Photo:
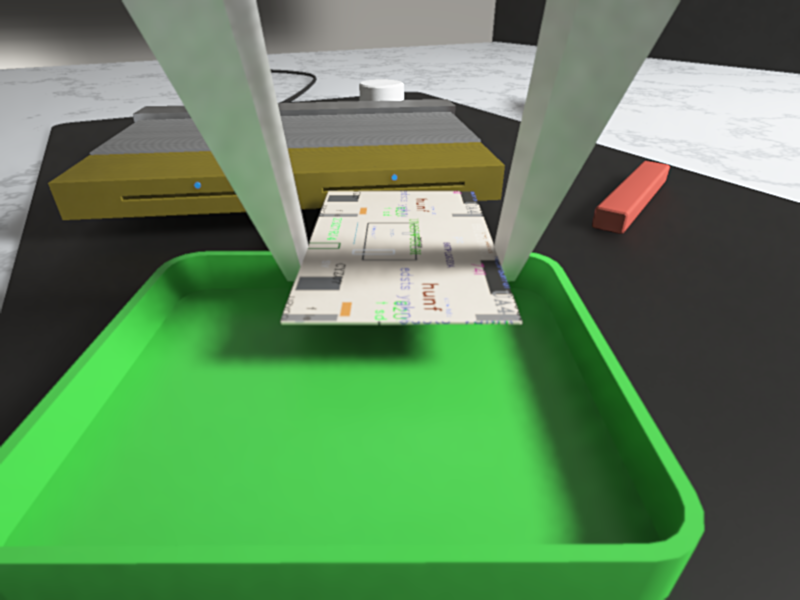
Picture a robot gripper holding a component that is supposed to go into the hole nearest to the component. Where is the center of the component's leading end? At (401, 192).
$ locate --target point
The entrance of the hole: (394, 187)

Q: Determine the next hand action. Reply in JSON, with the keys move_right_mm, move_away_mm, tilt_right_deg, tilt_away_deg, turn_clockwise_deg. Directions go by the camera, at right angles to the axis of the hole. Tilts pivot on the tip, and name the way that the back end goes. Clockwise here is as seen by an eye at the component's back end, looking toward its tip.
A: {"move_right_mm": -1.7, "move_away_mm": -0.6, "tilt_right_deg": 7, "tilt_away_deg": 2, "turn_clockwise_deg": 0}
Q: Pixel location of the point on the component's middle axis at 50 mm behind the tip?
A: (401, 251)
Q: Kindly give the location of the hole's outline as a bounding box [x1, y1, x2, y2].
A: [325, 182, 461, 191]
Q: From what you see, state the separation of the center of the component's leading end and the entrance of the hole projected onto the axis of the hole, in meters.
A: 0.006 m
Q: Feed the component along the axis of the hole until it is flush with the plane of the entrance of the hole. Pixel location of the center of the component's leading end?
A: (399, 186)
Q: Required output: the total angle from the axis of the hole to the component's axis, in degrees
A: 7 degrees
